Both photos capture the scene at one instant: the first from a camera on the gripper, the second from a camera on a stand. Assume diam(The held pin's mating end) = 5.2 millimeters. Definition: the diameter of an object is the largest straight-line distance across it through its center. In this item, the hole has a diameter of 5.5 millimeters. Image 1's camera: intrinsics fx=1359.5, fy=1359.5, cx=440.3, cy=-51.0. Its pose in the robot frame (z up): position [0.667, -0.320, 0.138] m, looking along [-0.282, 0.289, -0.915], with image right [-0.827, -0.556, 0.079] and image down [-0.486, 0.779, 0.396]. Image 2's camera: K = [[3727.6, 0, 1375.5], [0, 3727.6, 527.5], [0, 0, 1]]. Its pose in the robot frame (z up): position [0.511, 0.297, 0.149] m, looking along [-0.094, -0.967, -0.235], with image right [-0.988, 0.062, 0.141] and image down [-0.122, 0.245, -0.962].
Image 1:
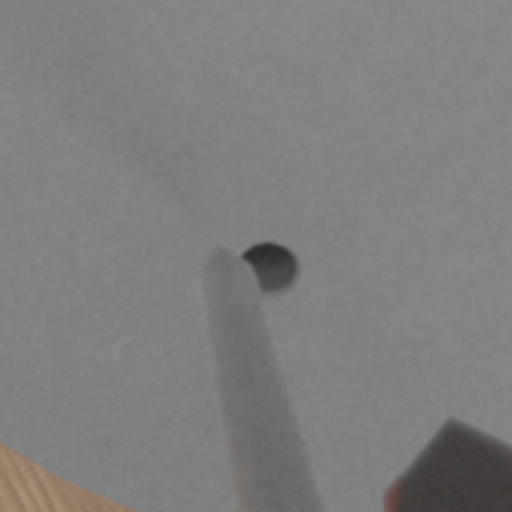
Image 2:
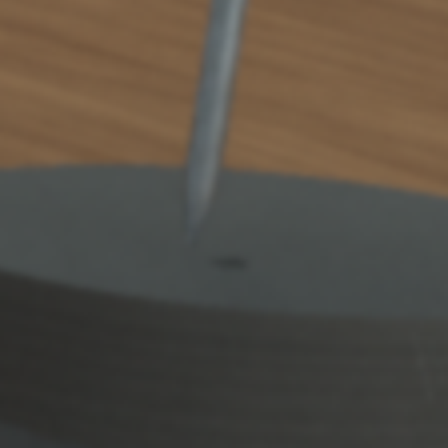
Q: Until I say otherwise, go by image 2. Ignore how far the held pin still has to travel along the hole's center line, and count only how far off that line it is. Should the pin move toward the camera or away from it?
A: toward

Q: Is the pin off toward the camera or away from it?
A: away

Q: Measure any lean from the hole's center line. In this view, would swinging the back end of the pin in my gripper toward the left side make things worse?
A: No

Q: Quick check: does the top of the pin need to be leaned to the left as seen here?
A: Yes.

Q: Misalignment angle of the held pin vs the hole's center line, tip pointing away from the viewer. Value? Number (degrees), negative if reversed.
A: -16

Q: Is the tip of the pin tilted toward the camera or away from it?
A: toward

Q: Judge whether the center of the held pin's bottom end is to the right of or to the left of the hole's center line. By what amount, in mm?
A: 5.2 mm left

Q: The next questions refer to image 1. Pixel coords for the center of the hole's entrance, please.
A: x=267, y=270

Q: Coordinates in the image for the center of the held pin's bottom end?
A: x=217, y=249

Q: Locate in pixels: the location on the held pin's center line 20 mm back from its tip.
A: x=242, y=351

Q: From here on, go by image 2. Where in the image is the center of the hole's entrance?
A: x=227, y=261

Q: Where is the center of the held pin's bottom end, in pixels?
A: x=191, y=246

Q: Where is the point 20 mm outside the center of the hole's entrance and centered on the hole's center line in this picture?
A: x=237, y=127

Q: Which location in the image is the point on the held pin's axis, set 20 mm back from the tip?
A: x=212, y=112

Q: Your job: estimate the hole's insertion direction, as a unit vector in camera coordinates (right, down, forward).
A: [-0.14, 0.96, 0.24]

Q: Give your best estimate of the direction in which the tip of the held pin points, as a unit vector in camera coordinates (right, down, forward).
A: [-0.14, 0.99, -0.05]

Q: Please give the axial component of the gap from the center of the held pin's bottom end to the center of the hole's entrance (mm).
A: 1.5

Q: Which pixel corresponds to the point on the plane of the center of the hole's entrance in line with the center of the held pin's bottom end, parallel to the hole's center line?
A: x=190, y=256

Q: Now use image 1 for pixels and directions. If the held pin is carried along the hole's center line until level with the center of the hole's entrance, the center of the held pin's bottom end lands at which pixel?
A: x=219, y=239
